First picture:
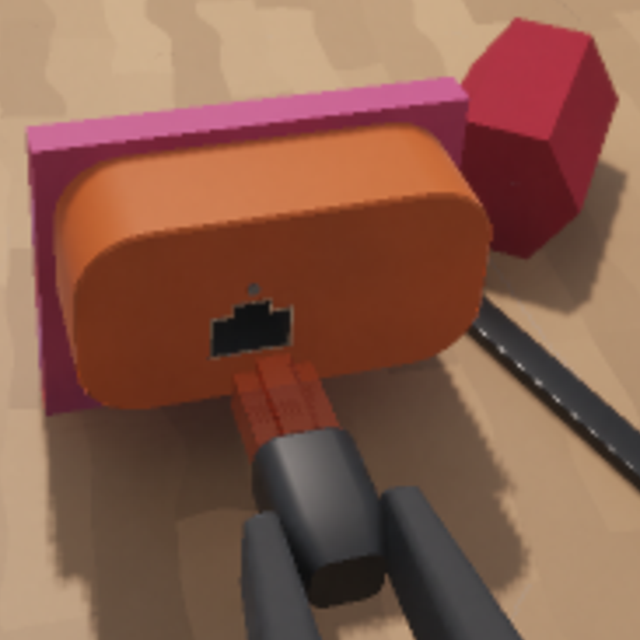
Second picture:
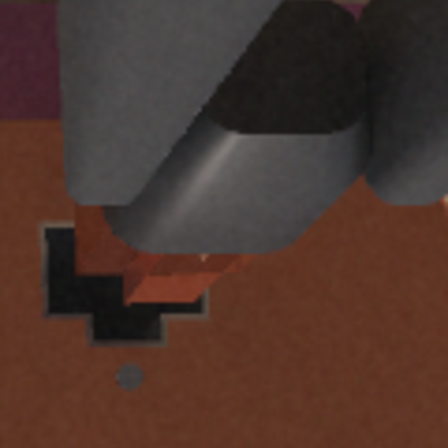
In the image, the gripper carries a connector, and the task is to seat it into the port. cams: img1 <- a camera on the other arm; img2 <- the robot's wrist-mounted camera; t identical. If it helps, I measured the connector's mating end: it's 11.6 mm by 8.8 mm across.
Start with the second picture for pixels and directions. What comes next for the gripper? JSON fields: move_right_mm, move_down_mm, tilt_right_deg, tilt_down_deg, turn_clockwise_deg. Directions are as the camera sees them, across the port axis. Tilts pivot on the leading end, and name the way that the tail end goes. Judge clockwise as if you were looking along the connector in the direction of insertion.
{"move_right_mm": 0.0, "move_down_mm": 0.1, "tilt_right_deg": 0, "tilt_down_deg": 0, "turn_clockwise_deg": 0}
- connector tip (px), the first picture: (270, 383)
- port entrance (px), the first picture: (251, 332)
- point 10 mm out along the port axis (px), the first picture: (269, 379)
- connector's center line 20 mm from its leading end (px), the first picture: (312, 490)
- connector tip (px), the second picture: (154, 230)
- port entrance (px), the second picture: (124, 270)
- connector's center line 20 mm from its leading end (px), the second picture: (220, 144)
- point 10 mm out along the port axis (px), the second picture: (151, 234)
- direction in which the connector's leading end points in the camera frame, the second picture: [-0.01, 0.21, 0.98]
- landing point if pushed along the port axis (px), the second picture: (124, 269)
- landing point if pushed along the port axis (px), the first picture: (251, 333)
